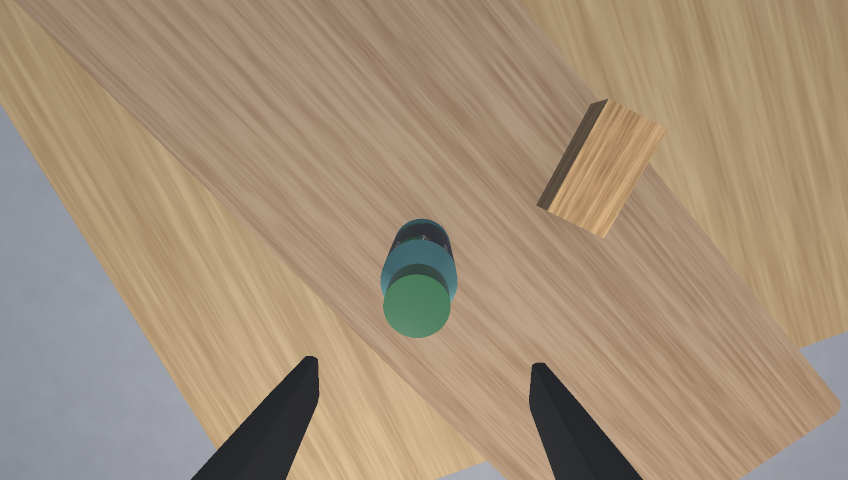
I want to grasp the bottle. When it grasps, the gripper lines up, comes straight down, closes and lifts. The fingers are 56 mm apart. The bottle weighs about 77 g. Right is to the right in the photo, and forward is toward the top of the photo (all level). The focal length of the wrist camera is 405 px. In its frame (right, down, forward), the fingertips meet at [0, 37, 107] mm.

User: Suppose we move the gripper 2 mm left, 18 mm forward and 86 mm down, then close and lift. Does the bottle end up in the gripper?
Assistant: No.

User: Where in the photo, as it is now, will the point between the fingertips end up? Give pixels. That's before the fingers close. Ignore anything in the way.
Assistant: [421, 242]

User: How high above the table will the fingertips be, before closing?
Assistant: 84 mm

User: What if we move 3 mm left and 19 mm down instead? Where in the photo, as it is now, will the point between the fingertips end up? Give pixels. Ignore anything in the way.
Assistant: [415, 347]

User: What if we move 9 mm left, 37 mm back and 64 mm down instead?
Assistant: [405, 375]

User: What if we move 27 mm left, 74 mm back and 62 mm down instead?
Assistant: [367, 451]

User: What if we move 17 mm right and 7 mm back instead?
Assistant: [489, 405]
